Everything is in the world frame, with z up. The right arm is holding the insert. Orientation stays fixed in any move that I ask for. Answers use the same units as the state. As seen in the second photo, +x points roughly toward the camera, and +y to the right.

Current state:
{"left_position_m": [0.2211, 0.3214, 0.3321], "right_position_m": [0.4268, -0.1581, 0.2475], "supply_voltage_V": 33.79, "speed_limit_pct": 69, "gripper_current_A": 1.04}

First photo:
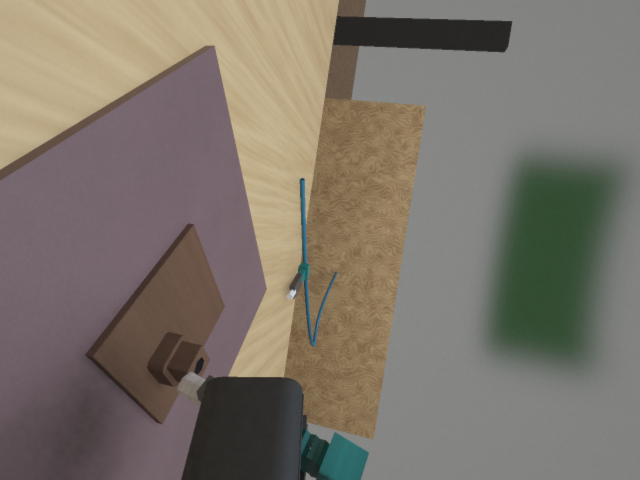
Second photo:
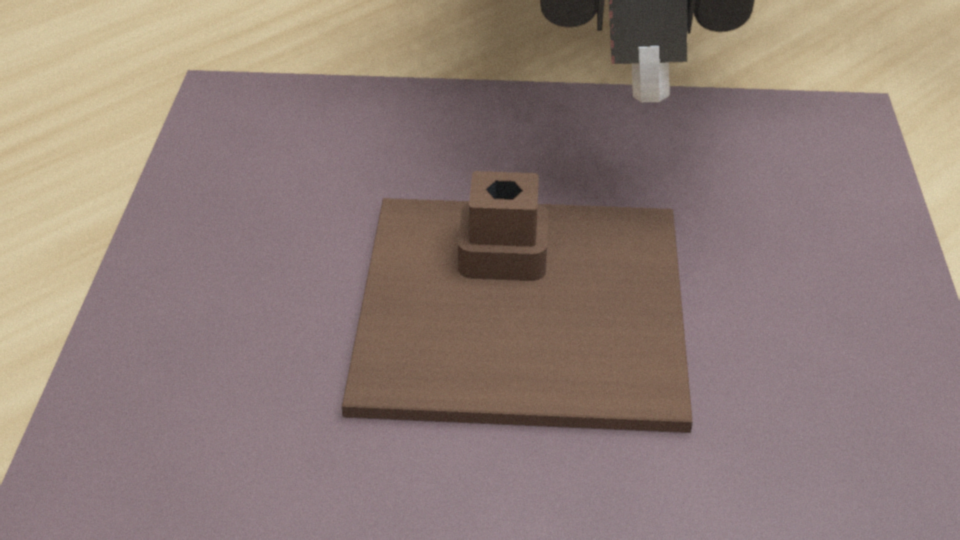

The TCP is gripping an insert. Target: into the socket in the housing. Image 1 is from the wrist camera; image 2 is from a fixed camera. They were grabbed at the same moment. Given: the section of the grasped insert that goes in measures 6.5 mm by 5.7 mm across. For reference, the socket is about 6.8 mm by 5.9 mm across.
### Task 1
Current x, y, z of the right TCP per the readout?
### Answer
[0.4268, -0.1581, 0.2475]
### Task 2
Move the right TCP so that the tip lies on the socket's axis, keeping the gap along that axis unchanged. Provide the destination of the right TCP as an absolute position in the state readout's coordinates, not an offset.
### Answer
[0.4418, -0.1837, 0.2475]
